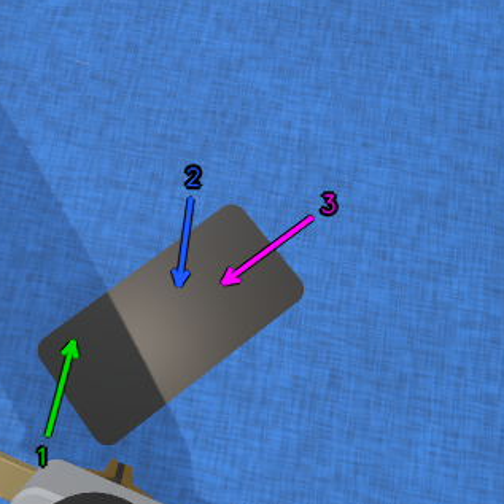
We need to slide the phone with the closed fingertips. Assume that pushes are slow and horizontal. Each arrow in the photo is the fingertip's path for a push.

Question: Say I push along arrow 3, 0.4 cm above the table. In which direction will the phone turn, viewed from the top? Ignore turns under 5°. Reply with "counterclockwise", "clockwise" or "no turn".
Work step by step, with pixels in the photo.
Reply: The push goes from (311, 218) to (224, 282).
In the photo, it goes mostly left.
The center of mass is at (172, 319).
The push's line passes through the center of mass.
Pushing left, through the center of mass, slides it with almost no turn.
Answer: no turn
